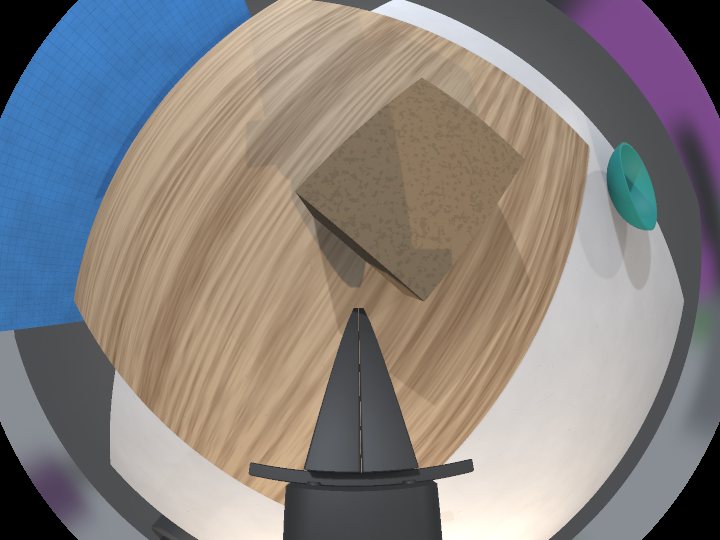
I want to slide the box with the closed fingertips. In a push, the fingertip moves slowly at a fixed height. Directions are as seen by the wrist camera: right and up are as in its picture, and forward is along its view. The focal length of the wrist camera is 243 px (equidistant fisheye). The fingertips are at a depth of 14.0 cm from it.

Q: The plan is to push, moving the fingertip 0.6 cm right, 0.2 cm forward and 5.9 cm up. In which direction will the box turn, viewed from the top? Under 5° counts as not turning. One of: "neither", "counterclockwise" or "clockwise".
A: clockwise
